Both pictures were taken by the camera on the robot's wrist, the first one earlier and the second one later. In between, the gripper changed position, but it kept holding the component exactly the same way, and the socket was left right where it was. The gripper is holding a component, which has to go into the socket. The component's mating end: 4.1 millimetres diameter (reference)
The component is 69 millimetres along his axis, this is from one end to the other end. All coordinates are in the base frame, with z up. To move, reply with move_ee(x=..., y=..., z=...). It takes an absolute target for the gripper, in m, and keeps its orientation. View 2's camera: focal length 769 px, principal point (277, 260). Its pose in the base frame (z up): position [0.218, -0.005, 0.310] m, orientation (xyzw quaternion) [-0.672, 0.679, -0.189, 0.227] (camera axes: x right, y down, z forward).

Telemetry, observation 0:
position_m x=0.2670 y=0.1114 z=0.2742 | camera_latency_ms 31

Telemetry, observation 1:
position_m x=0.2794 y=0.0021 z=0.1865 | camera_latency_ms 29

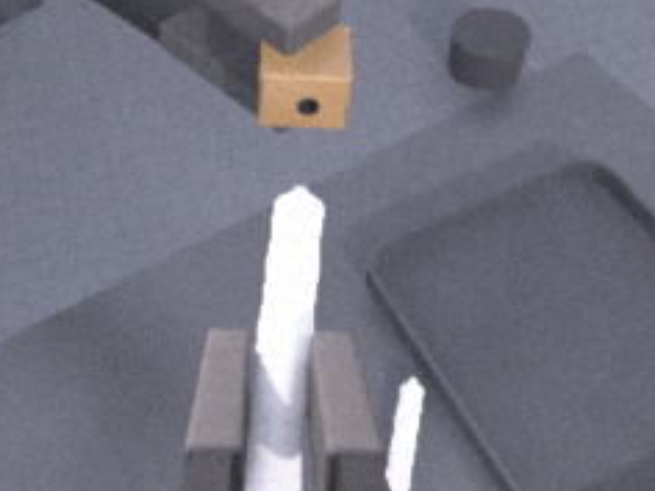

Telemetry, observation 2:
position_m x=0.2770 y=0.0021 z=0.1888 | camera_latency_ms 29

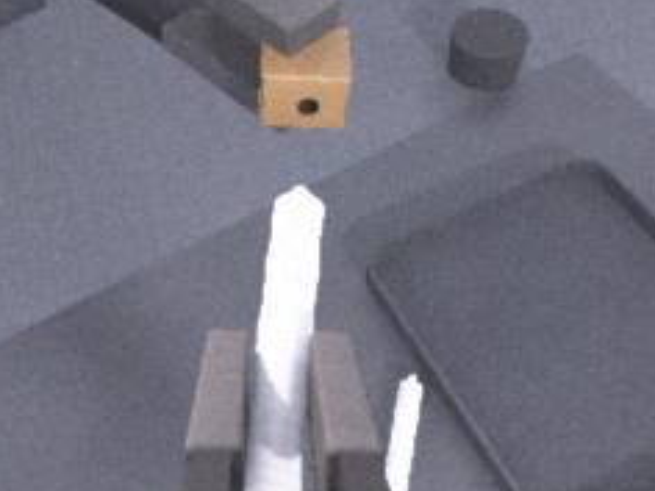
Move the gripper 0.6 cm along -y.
move_ee(x=0.2770, y=-0.0039, z=0.1888)

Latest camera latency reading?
29 ms
